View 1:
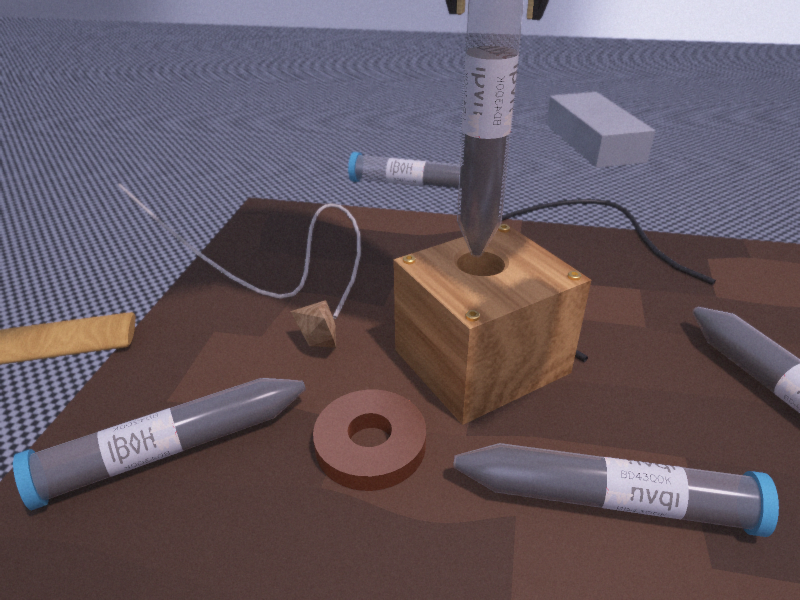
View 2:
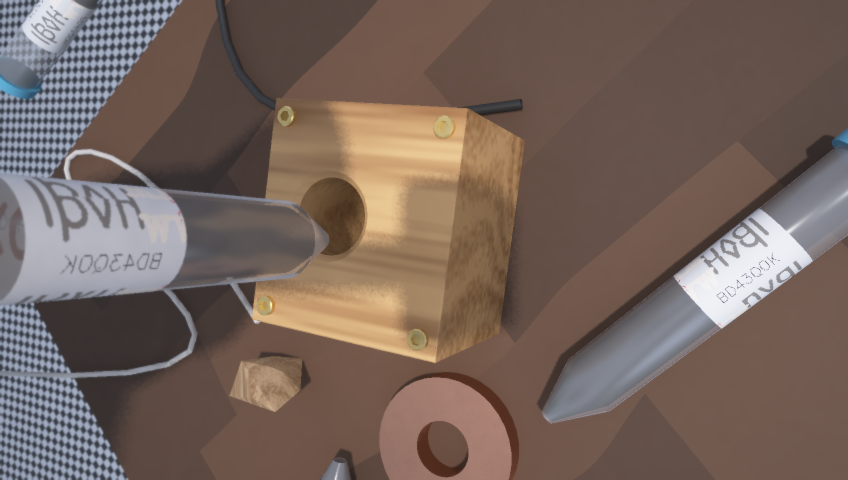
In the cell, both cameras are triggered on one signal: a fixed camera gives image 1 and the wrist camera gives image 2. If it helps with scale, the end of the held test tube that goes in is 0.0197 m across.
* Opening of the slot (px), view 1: [481, 260]
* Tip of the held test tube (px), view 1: [476, 254]
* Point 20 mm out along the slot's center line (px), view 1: [484, 223]
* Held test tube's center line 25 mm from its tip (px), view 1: [480, 205]
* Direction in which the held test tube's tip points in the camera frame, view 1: [0.01, 0.80, 0.59]
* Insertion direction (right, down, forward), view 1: [0.01, 0.80, 0.59]
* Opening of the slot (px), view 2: [327, 216]
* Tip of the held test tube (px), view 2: [321, 239]
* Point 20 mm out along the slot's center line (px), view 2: [285, 213]
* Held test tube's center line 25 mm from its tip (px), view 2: [263, 239]
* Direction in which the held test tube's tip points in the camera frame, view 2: [0.41, 0.00, 0.91]
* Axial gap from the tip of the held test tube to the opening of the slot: 7.7 mm
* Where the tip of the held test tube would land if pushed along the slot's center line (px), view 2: [336, 239]
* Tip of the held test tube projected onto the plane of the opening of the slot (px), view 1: [475, 268]
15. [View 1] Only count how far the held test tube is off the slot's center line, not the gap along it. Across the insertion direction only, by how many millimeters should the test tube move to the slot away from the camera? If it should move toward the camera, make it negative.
+7.1 mm
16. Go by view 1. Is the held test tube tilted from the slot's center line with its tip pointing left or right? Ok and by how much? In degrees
0°
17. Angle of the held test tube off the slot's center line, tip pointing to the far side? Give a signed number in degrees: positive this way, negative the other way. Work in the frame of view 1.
0
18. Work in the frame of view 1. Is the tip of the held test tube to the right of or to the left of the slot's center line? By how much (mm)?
2.4 mm left
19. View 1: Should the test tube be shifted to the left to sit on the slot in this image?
No
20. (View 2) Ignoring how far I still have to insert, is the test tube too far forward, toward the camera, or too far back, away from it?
It's too far forward.
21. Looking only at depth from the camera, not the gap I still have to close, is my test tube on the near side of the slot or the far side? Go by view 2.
It's on the near side.
